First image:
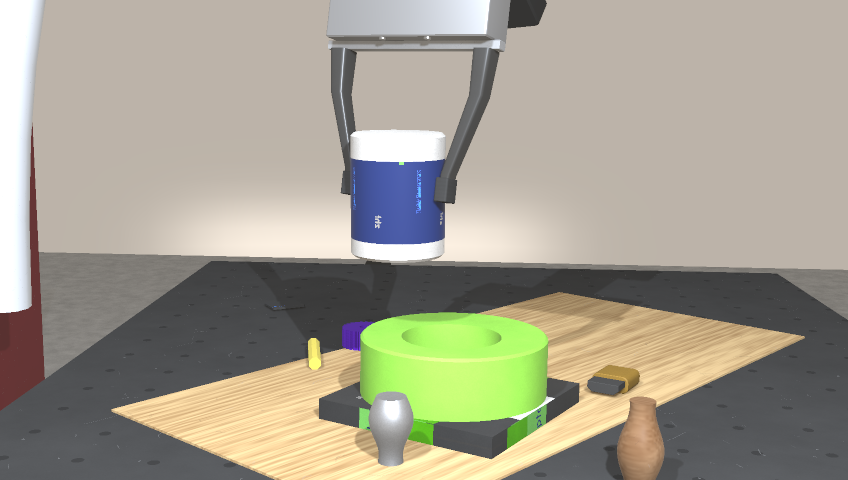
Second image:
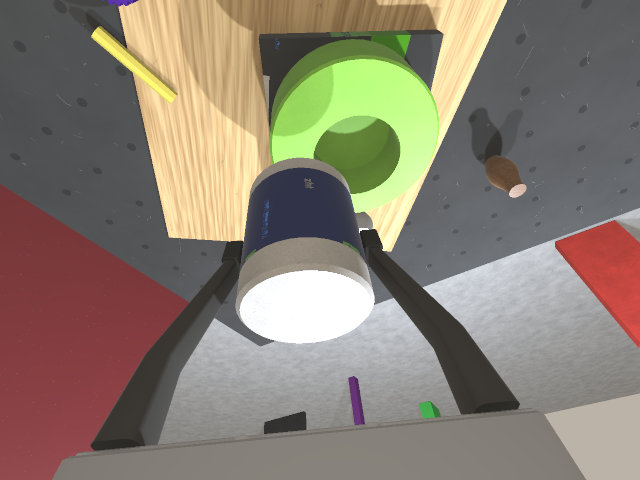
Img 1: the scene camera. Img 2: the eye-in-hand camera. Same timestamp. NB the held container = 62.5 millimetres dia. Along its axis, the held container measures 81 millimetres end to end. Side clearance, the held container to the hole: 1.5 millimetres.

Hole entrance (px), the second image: (356, 158)
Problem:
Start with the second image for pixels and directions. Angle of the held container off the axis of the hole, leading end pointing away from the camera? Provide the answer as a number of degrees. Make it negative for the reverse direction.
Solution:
-1
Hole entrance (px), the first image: (451, 336)
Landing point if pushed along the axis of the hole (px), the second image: (298, 159)
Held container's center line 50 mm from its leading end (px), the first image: (398, 180)
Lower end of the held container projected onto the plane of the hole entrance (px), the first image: (397, 326)
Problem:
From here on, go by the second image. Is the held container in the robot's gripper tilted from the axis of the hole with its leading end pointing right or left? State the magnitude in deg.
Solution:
0 degrees
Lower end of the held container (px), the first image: (397, 254)
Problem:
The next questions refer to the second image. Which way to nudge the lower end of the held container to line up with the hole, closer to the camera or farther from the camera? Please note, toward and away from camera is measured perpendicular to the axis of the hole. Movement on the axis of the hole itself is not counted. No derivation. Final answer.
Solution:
Farther
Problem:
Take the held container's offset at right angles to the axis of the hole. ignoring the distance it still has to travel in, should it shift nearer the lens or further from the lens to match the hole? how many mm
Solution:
further from the lens, 9 mm
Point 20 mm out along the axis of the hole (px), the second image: (361, 173)
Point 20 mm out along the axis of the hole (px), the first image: (452, 306)
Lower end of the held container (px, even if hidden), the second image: (300, 200)
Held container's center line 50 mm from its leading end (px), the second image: (303, 259)
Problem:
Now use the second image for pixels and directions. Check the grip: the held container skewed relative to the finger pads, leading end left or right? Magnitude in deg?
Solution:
0 degrees
